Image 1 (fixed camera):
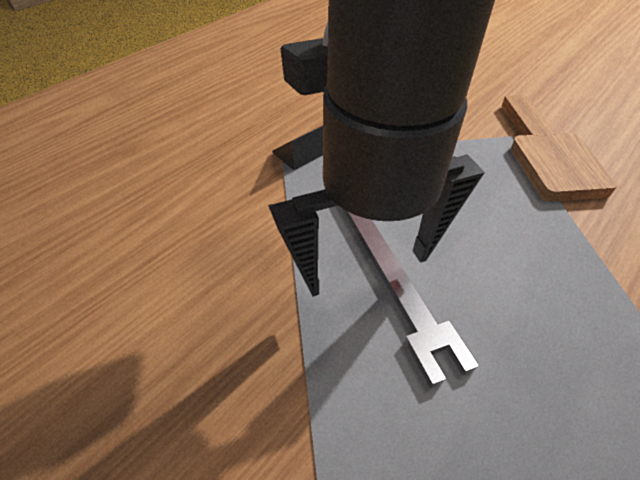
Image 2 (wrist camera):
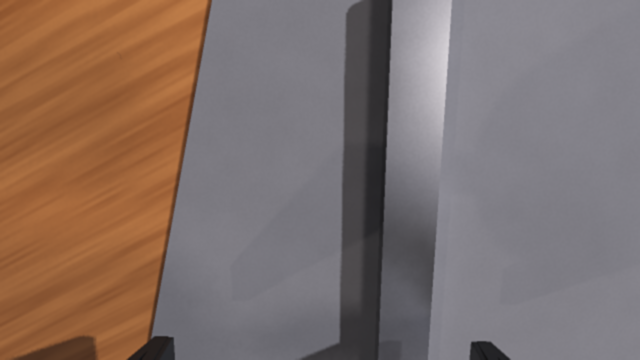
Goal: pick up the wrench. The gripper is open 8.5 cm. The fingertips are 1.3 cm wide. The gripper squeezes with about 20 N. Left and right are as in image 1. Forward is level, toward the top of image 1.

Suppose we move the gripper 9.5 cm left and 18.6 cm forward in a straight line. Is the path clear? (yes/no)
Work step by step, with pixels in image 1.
Path of the gripper's tip: [367, 272] to [266, 131]
Height above the table: 2.7 cm to 2.7 cm
After 17.2 cm, a finger hits the wedge at [318, 128].
Answer: no
